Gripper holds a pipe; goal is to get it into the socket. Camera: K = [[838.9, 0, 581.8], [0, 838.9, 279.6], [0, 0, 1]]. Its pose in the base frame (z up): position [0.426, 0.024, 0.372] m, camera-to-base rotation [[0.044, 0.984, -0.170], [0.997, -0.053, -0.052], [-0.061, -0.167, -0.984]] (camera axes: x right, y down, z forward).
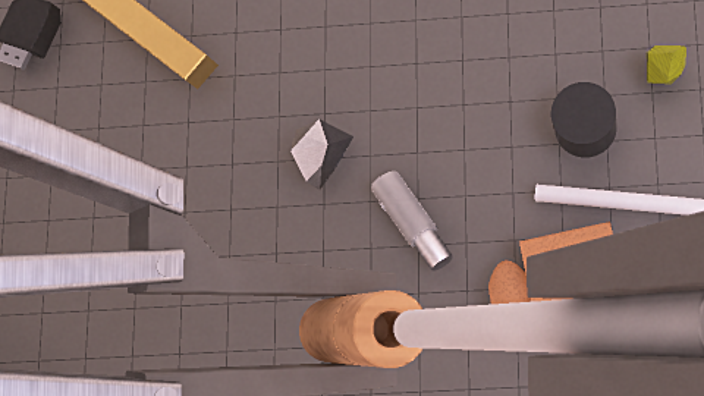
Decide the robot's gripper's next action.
It's lined up and straight, so guide it straight in.
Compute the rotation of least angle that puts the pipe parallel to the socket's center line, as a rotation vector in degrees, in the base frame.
[0, 0, 0]
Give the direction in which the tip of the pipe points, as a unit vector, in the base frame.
[-0.11, -0.58, -0.80]
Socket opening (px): [392, 329]
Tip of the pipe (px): [411, 328]
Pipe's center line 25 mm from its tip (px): [462, 327]
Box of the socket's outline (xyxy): [373, 310, 409, 347]
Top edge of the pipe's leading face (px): [411, 310]
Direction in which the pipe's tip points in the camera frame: [-0.54, 0.06, 0.84]
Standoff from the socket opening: 11.8 mm
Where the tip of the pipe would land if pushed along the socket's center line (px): [392, 329]
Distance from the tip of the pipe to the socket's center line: 0.0 mm
